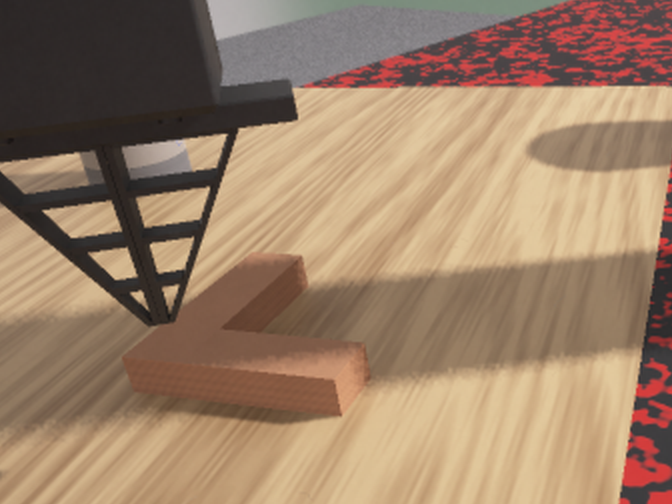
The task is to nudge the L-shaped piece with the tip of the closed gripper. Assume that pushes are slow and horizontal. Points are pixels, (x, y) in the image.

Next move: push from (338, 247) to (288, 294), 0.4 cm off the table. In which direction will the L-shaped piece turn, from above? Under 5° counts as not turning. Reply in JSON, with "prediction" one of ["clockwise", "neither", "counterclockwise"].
{"prediction": "neither"}
